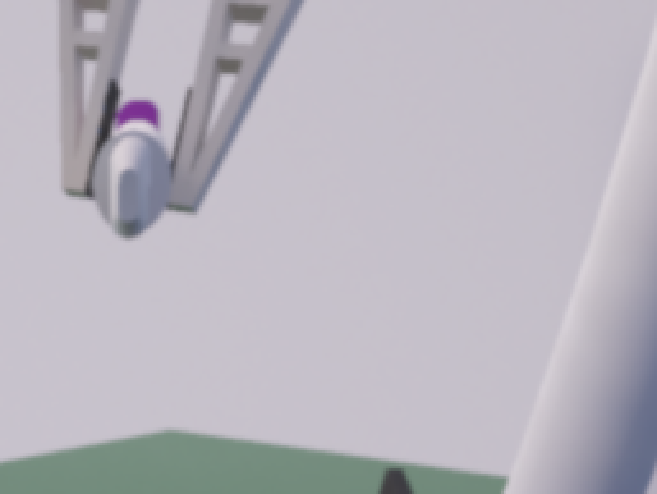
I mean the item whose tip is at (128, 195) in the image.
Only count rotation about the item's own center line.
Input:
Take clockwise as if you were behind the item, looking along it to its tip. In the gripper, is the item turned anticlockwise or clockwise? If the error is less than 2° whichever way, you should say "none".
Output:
Clockwise
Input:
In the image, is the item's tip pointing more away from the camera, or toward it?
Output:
Toward
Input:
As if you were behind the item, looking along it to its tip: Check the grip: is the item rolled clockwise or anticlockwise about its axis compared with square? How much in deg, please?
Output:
7° clockwise
